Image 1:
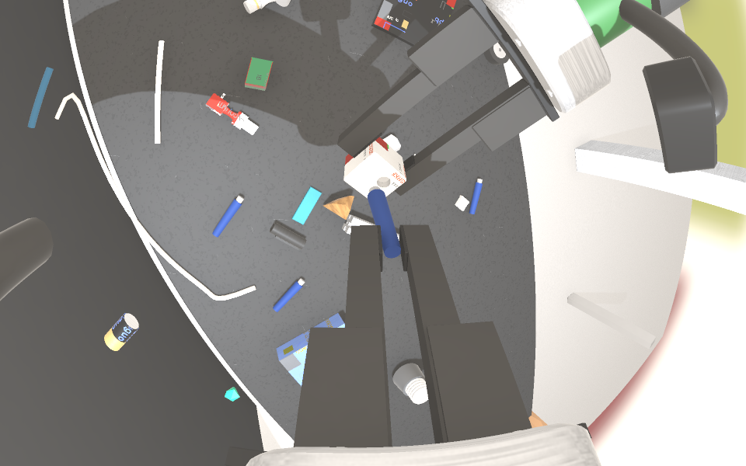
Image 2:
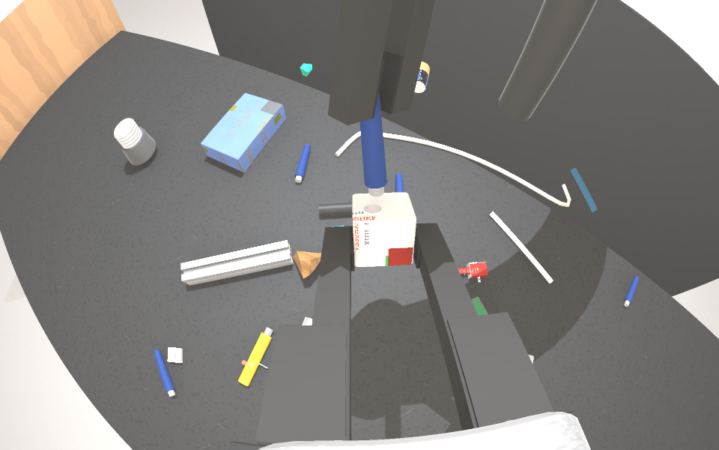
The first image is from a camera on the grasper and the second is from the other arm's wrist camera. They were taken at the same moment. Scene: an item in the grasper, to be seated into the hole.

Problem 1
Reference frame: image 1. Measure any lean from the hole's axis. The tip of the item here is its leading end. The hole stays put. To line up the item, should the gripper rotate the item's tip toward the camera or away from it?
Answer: Rotate the tip 2° toward the camera.
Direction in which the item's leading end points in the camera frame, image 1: [-0.16, -0.66, 0.73]
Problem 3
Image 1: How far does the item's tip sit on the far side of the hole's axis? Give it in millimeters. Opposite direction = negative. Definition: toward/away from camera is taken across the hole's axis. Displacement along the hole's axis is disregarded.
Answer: 2
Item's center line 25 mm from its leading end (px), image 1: [382, 216]
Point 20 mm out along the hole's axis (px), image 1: [385, 202]
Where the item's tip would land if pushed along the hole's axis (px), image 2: [376, 202]
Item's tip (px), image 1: [374, 191]
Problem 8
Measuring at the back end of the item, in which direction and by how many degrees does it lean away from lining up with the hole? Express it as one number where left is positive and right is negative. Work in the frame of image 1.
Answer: -8°
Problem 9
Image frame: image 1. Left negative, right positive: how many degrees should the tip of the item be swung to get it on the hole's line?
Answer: 8°
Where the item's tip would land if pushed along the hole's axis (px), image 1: [374, 185]
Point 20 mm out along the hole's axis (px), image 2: [372, 169]
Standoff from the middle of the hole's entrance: 5 mm
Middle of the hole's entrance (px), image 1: [383, 182]
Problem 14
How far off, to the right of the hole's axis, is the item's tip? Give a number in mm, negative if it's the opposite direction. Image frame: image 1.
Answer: -6
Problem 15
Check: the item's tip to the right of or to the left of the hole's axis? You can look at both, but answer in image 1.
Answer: Left
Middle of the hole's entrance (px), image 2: [372, 208]
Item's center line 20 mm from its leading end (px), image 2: [373, 155]
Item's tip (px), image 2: [376, 192]
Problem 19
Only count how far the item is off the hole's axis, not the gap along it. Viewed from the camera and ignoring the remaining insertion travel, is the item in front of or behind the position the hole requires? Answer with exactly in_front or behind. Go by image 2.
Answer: behind
